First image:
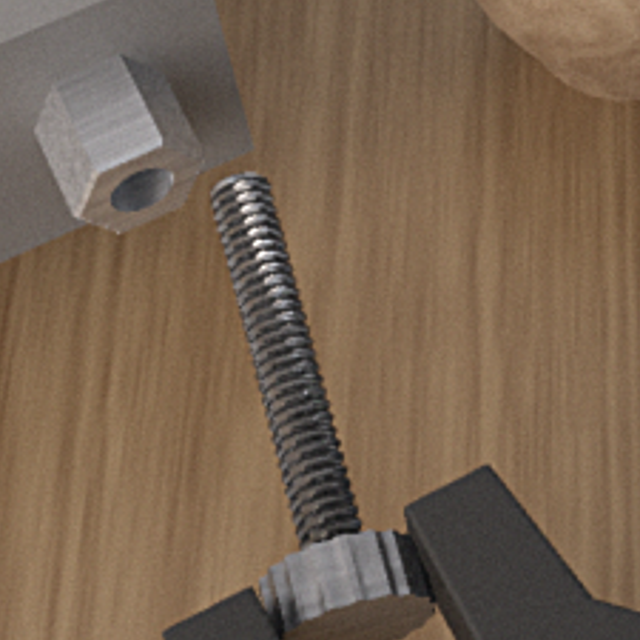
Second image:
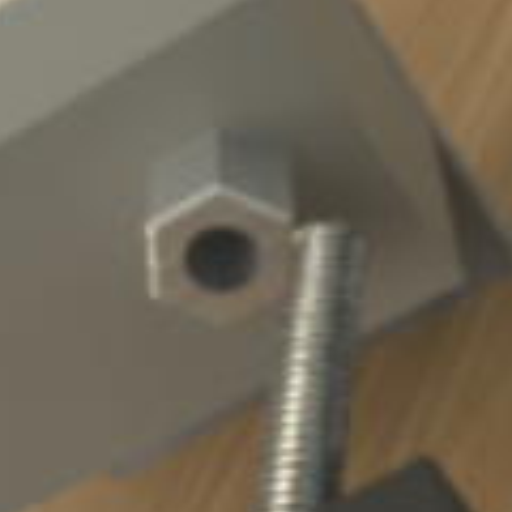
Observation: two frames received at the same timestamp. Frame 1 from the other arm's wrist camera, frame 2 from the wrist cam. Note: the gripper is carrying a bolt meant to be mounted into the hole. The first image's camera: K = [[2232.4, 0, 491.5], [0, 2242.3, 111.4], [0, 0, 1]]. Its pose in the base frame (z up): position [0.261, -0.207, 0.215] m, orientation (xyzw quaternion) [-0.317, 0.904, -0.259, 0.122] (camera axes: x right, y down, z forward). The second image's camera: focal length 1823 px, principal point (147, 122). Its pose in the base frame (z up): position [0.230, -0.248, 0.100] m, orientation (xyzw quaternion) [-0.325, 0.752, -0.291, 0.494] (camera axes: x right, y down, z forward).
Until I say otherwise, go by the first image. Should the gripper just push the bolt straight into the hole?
No. Swing the bolt's tail end 11° right and 3° to the near side, pivoting on its leading end. Shift the bolt 8 mm left and 3 mm to the near side. Then slide it straight in.
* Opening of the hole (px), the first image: (141, 190)
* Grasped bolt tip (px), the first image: (239, 187)
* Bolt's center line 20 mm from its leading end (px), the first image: (289, 376)
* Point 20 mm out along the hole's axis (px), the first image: (224, 360)
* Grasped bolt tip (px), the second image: (328, 248)
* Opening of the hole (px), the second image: (222, 260)
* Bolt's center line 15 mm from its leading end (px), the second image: (312, 378)
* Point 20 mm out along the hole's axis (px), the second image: (221, 402)
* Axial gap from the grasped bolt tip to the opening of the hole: 3 mm
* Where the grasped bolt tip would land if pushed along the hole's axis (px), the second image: (326, 231)
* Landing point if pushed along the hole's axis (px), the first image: (228, 166)

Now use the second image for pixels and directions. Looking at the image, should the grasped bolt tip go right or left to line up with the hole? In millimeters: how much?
8 mm left

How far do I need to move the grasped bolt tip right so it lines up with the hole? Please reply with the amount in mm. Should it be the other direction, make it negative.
-8
